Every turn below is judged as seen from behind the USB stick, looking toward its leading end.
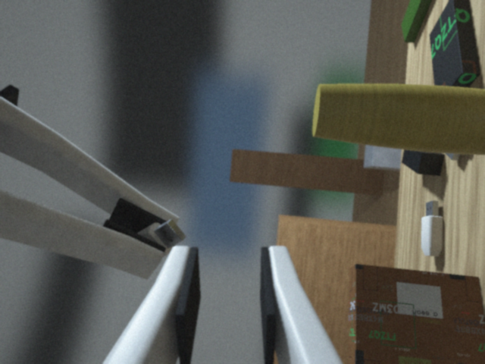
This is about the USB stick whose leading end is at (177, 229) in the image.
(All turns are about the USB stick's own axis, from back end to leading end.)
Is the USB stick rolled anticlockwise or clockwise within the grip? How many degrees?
Anticlockwise, 15.8°

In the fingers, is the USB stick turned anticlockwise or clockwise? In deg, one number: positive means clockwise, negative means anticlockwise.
-15.8
